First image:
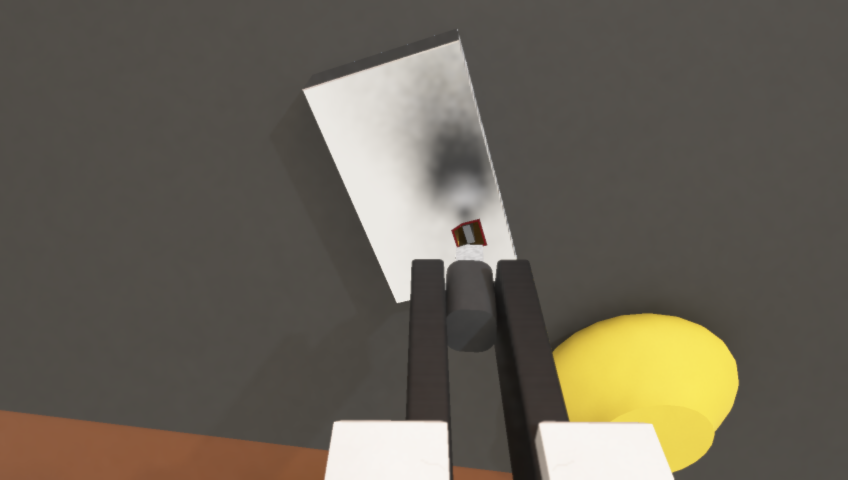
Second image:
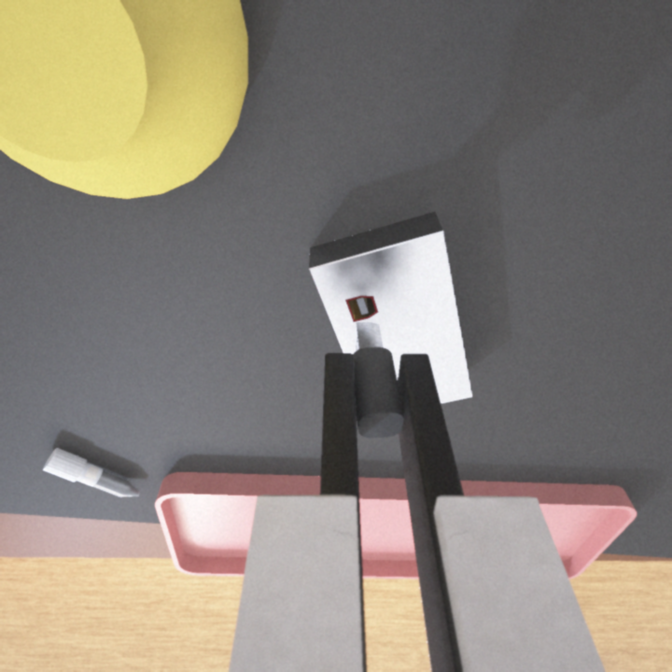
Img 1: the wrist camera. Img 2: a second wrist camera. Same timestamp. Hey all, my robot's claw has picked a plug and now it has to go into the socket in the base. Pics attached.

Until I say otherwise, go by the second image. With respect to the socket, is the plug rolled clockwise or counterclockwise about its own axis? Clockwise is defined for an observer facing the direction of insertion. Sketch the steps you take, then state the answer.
Across its tip, its midline runs from (355, 330) to (378, 330)
Matched to the socket, that would run from (355, 333) to (378, 327)
So it's rolled about 18° clockwise
=> Clockwise

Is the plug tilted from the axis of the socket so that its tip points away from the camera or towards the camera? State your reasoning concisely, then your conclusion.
Tip at (366, 330)
30 mm back along its center line: (378, 411)
If it were straight, that would be at (374, 403)
The difference has a component of 9.1 px away from the camera
At about 2.55 px/mm, that's 9.1 / 2.55 = 3.6 mm
Its tail end leans asin(3.6 / 30) = 7° that way, so its tip points towards the camera
=> Towards

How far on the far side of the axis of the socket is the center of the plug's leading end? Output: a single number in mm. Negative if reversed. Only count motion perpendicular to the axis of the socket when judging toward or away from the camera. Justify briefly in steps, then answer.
The second image: tip at (366, 330), socket at (362, 307)
The first image: tip at (468, 256), socket at (468, 235)
Let g be the gap along the axis, d the offset away from the second image's camera, and s the offset to the right in the second image
s ≈ 0.6 mm
In the second image it looks 7.1 mm out along the axis: 0.59 g + 0.8 d = 7.1
In the first image it looks 5.9 mm out along the axis: 0.55 g - 0.84 d = 5.9
Solving: g = 11.4 mm, d = 0.5 mm
=> 0.5

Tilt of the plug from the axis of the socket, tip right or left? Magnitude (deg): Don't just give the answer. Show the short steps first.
Tip at (366, 330)
30 mm back along its center line: (378, 411)
If it were straight, that would be at (374, 403)
The difference has a component of 3.2 px right
At about 3.85 px/mm, that's 3.2 / 3.85 = 0.8 mm
Its tail end leans asin(0.8 / 30) = 2° that way, so its tip points left
=> Left, 2°
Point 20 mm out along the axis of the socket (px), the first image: (472, 276)
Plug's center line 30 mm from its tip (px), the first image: (470, 320)
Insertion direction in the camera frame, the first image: [0.02, -0.55, 0.83]
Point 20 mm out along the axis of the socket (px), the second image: (366, 348)
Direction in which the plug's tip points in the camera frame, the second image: [-0.06, -0.72, 0.69]
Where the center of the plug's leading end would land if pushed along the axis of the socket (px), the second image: (364, 308)
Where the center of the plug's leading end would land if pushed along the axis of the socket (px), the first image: (466, 234)

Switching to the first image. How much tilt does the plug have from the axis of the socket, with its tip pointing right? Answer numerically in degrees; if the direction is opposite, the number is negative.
2

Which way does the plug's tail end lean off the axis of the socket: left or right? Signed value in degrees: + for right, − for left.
-2
